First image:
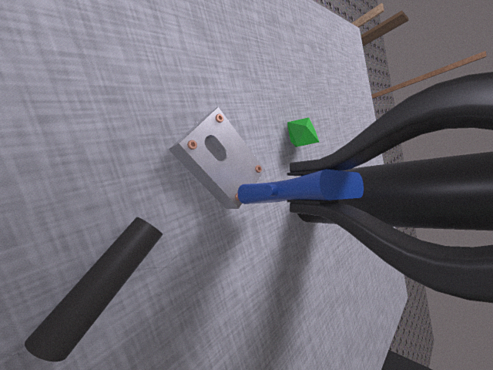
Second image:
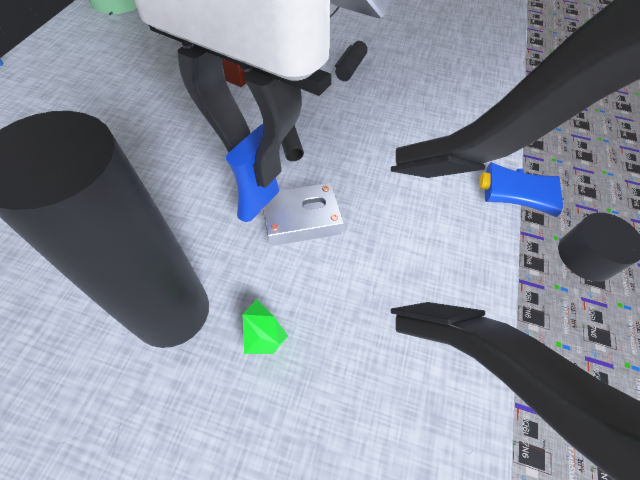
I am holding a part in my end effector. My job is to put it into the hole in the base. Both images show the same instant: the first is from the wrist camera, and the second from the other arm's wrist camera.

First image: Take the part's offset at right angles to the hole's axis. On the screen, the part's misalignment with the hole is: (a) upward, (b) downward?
(b) downward

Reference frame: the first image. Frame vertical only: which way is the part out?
Toward the bottom

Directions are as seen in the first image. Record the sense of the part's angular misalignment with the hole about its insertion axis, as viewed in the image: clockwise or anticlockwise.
anticlockwise

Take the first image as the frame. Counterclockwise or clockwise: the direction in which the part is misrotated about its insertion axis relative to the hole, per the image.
counterclockwise

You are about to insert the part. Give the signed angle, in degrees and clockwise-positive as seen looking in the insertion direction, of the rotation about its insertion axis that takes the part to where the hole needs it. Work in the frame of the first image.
+43.9°

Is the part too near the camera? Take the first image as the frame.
No

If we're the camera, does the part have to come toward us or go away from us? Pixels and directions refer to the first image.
toward us
